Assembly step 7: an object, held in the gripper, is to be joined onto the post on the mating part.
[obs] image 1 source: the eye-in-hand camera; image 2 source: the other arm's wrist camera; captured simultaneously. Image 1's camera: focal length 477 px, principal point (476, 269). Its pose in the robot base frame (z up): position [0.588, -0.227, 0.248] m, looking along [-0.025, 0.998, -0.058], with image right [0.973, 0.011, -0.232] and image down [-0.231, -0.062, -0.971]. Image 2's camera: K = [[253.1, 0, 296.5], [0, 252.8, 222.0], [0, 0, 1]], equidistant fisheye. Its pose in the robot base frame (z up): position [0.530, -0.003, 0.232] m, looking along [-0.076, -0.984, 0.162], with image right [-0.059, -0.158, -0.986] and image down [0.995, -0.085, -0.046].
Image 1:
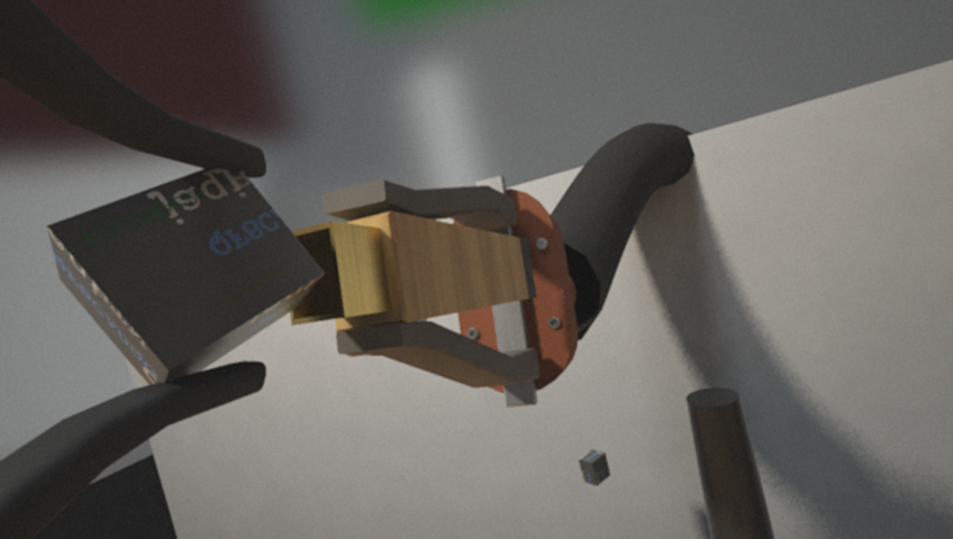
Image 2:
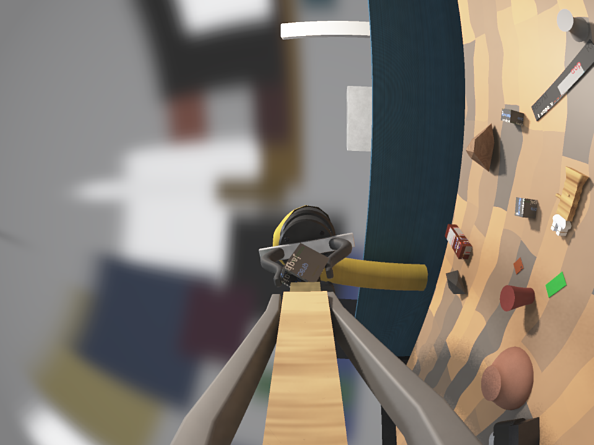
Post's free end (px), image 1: (311, 274)
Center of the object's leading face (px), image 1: (267, 239)
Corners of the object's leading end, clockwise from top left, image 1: (233, 158), (325, 272), (295, 308), (216, 211)
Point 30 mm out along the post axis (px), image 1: (125, 276)
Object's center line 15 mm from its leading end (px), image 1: (173, 288)
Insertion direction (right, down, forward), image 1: [0.38, 0.00, 0.92]
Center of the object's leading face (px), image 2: (295, 282)
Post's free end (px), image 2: (305, 290)
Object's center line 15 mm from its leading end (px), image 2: (306, 266)
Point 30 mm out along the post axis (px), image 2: (305, 267)
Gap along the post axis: 7.9 mm
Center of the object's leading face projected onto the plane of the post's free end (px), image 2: (295, 289)
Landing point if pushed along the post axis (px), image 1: (303, 242)
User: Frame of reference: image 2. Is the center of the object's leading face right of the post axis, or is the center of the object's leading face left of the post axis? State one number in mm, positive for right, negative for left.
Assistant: -5.8
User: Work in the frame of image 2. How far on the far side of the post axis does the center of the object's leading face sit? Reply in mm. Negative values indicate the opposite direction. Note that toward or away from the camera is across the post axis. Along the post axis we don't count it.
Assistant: -0.6
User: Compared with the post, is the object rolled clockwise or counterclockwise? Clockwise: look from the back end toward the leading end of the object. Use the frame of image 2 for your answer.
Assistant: Counterclockwise
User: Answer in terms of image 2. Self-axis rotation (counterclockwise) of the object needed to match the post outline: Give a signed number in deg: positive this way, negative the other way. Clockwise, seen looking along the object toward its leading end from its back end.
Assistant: -21.3
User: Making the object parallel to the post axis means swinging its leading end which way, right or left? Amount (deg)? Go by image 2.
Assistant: 24.6° right
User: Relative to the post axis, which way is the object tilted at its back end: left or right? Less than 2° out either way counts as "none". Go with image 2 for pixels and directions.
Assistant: Right
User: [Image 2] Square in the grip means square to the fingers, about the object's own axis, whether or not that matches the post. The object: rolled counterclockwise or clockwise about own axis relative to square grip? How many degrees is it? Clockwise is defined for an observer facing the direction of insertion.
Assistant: 26.4° counterclockwise
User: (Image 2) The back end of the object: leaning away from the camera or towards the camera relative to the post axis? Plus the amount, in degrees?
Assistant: 23.1° towards
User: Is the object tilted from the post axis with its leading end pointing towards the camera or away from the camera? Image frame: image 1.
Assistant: Towards
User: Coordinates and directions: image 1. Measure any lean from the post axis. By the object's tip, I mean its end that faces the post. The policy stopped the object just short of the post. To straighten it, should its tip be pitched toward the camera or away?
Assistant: Its tip should be pitched away from the camera.
